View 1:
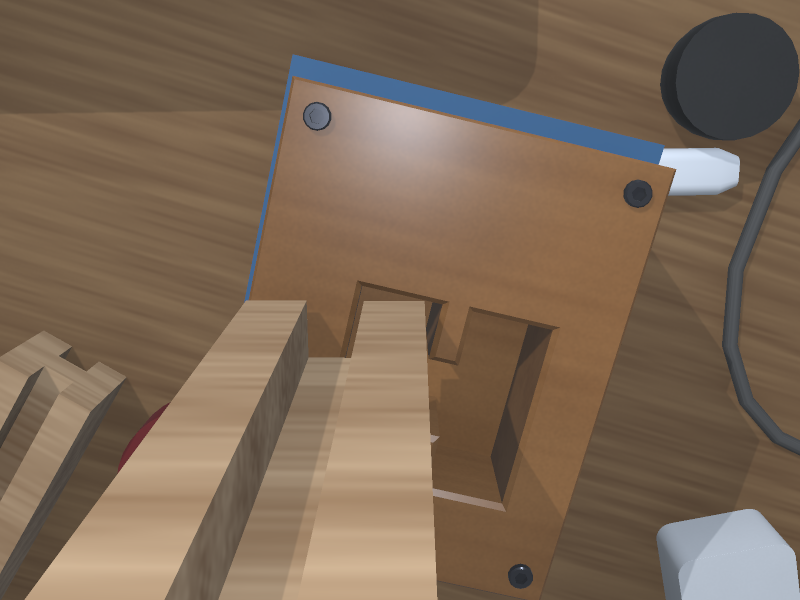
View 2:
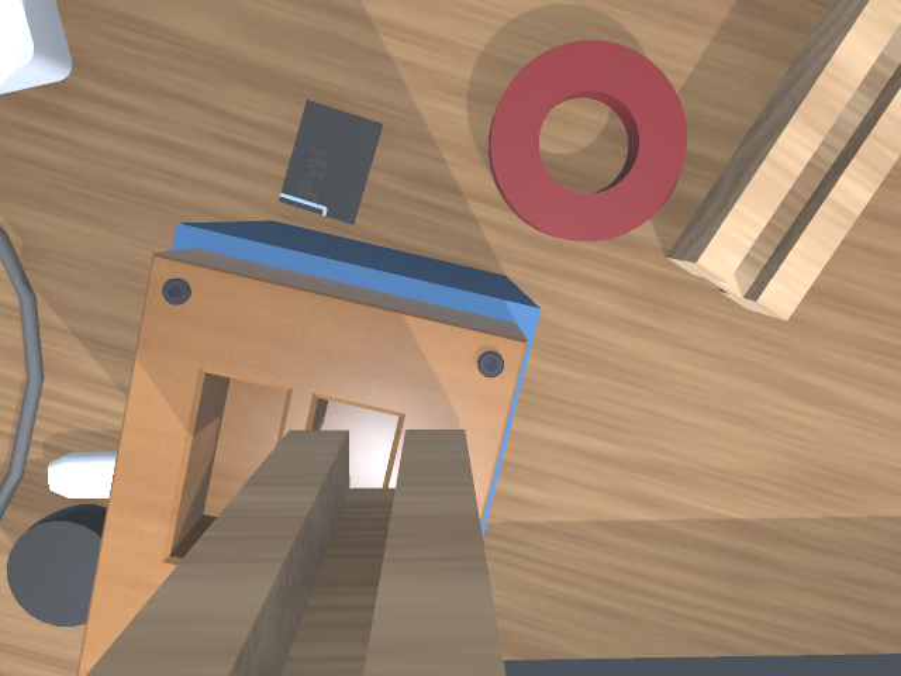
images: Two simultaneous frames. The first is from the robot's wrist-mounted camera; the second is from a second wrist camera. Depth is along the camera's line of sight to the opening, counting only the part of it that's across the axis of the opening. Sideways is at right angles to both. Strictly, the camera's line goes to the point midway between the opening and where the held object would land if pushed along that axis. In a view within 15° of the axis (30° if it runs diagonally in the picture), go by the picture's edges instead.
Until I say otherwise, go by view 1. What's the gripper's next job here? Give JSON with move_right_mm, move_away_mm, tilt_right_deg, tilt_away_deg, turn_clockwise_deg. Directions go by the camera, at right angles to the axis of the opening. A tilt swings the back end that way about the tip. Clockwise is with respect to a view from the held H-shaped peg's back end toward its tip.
{"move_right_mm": 17.8, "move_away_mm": 2.8, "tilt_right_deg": 0, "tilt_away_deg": -3, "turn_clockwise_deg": 13}
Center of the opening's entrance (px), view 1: (434, 400)
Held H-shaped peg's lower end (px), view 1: (337, 383)
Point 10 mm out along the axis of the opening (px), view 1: (436, 421)
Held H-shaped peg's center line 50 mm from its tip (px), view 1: (296, 545)
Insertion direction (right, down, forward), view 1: [0.01, -0.23, 0.97]
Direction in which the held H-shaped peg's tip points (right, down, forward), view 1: [0.02, -0.28, 0.96]
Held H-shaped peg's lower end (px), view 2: (378, 515)
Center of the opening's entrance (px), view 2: (282, 488)
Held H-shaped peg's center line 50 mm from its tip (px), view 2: (347, 654)
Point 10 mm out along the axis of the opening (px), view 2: (270, 508)
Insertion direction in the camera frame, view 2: [-0.01, -0.15, 0.99]
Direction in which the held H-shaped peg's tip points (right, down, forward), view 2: [-0.02, -0.10, 0.99]
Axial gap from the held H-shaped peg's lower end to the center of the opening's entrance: 2.7 mm
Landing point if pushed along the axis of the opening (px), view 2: (379, 510)
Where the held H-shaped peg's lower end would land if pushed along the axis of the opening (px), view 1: (338, 378)

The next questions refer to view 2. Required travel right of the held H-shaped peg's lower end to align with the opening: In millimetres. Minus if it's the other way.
-17.8
